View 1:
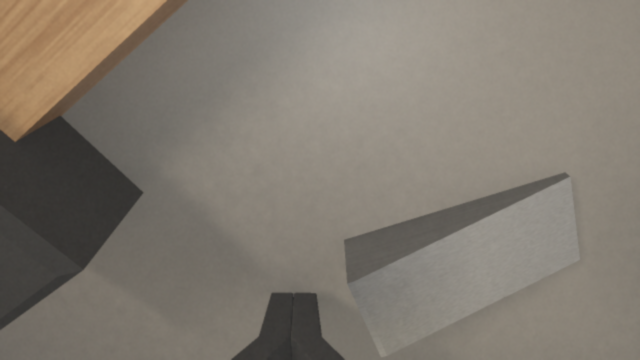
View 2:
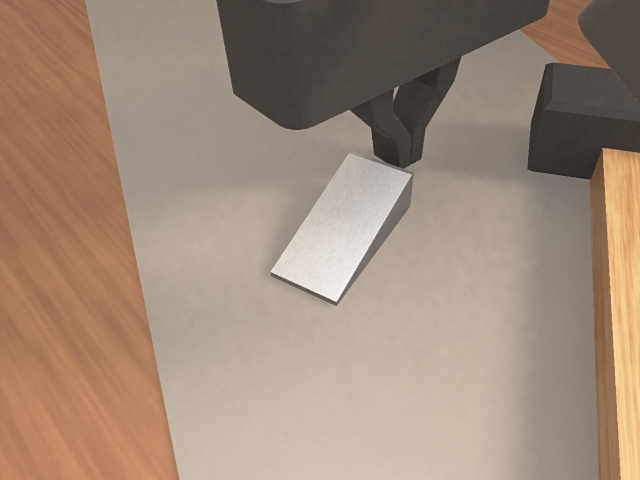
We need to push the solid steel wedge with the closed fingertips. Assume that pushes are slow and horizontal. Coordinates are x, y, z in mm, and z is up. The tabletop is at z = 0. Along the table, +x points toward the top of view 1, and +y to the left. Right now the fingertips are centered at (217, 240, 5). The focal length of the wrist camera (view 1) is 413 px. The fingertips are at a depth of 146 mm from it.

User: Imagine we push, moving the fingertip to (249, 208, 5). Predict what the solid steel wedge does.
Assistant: It slides, and turns clockwise by about 20° (seen from above).
